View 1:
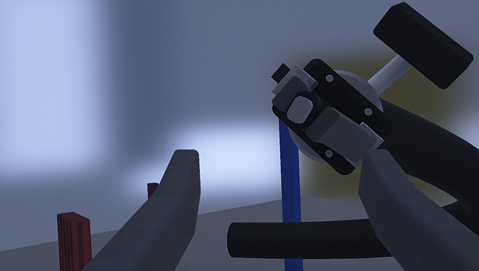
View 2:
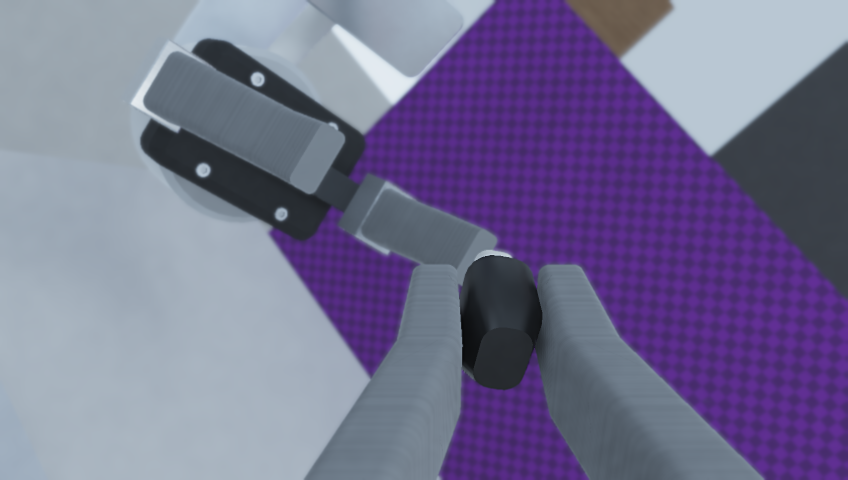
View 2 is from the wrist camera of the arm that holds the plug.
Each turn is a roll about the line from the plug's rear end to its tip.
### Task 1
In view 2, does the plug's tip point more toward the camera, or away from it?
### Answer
Away
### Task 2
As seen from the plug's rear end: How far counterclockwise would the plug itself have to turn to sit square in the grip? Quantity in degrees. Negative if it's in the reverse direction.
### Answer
11
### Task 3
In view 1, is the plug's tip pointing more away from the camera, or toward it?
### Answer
Toward
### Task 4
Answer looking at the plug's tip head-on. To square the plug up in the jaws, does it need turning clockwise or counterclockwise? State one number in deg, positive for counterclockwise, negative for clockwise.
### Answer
-11
